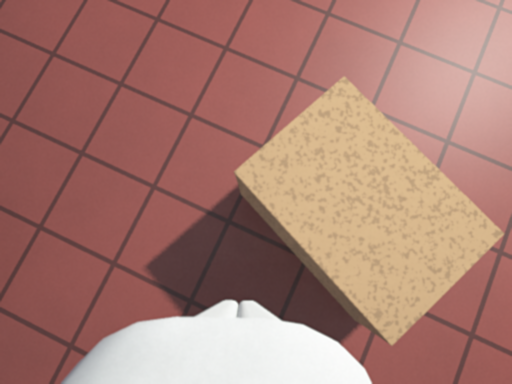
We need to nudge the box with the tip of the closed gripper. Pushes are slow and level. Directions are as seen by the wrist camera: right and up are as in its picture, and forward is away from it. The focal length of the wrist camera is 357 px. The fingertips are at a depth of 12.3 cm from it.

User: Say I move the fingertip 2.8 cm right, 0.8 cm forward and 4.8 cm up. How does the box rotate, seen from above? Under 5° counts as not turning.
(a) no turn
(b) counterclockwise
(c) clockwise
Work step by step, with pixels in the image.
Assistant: The push goes from (238, 317) to (315, 179).
In the image, it goes mostly up.
The center of mass is at (349, 210). Projected to the push's height, it's at (358, 206).
The push's line passes left of the center of mass.
Pushing up, left of the center of mass, turns it clockwise.
Answer: c

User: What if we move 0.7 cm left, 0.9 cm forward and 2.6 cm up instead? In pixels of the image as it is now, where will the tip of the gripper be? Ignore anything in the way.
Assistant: (221, 239)

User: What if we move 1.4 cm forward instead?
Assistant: (240, 304)
